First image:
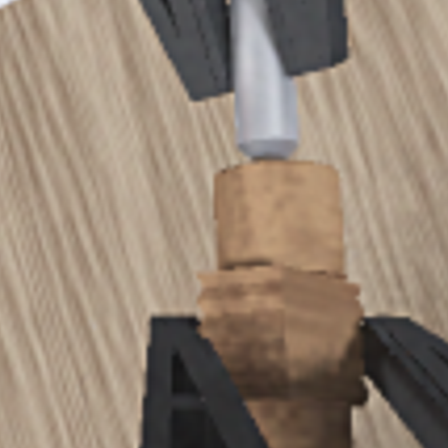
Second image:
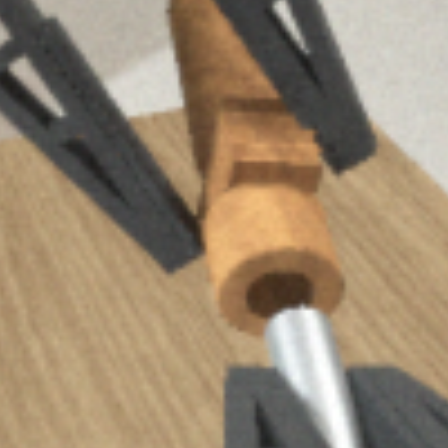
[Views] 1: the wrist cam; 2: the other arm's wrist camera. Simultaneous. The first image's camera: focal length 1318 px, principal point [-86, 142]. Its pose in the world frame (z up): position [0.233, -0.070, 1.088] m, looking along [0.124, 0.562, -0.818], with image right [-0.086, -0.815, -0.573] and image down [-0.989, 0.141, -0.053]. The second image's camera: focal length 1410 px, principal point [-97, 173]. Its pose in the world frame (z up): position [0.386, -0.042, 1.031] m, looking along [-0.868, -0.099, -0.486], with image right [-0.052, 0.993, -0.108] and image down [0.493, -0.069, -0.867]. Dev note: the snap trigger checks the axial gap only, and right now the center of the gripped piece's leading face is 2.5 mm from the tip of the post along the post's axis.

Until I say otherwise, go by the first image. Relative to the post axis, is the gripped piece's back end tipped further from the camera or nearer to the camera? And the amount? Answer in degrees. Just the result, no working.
0.0°

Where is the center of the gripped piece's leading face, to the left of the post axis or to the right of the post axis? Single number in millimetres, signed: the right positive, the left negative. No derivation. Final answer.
+0.6
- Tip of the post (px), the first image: [269, 159]
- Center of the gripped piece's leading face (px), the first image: [275, 174]
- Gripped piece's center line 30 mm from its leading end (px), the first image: [289, 429]
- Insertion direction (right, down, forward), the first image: [0.01, -0.97, 0.25]
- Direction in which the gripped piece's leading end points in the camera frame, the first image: [0.02, -0.97, 0.25]
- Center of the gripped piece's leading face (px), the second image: [280, 295]
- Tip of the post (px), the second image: [295, 321]
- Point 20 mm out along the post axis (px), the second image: [266, 211]
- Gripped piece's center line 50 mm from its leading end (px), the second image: [224, 57]
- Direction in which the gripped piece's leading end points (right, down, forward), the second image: [-0.04, 0.63, -0.78]
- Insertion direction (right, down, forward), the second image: [-0.03, 0.62, -0.78]
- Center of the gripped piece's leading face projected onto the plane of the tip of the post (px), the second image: [284, 310]
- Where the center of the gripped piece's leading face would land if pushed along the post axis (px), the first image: [274, 154]

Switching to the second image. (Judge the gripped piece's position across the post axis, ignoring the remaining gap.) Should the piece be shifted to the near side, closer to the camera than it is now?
No
